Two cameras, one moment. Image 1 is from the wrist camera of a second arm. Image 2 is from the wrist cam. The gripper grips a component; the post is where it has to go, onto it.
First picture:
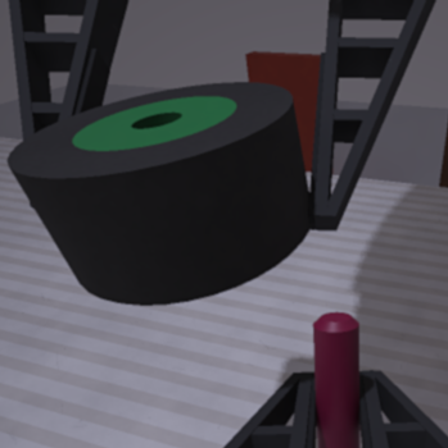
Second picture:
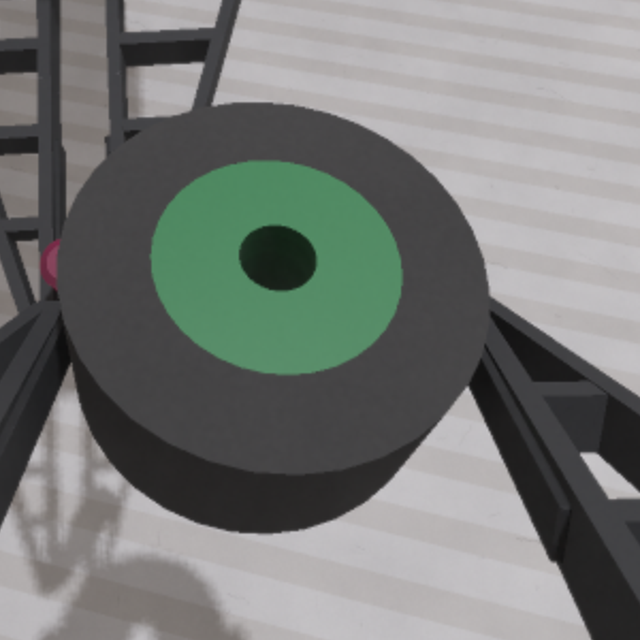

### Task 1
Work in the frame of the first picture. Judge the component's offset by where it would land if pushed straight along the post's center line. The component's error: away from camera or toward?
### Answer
Away from the camera.
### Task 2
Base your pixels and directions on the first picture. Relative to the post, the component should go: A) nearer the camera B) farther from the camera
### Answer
A
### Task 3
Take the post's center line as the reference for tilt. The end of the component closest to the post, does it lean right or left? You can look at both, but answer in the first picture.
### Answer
It leans right.
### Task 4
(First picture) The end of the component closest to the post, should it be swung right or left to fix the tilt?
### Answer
It should be swung left.
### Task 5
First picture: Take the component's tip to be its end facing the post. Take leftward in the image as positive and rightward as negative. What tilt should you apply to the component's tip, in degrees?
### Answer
9.4°
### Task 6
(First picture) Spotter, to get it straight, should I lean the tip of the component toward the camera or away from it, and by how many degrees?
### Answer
Toward the camera, 19.4°
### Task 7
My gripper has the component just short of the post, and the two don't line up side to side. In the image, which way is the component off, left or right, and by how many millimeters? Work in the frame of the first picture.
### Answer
Left, 21.1 mm
